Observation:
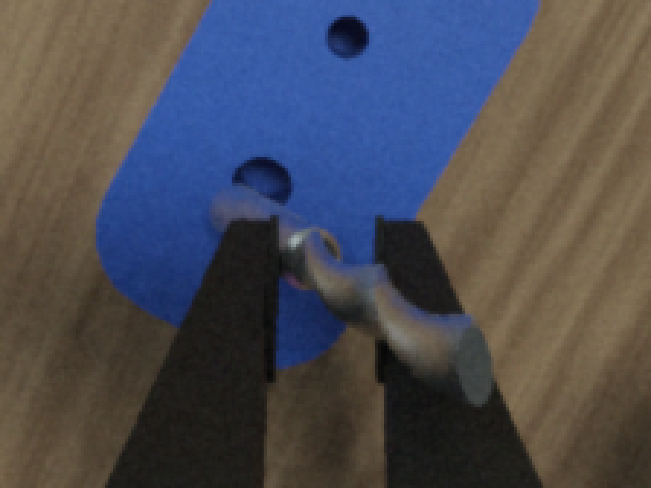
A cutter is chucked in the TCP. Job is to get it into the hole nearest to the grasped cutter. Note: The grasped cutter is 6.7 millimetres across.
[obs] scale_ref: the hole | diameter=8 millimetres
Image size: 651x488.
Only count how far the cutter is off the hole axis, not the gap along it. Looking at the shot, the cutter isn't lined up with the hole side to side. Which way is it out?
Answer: Left

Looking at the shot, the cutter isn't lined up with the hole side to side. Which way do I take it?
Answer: Right

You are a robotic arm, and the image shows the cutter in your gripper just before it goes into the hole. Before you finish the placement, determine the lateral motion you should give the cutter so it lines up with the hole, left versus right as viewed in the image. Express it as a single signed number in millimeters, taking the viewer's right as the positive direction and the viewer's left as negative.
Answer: +3.0 mm

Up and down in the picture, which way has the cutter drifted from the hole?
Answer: Down

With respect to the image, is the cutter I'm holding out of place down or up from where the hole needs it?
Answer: down

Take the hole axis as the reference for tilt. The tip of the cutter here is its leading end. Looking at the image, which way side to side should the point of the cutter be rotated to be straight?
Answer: Right

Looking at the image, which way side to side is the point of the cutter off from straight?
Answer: Left
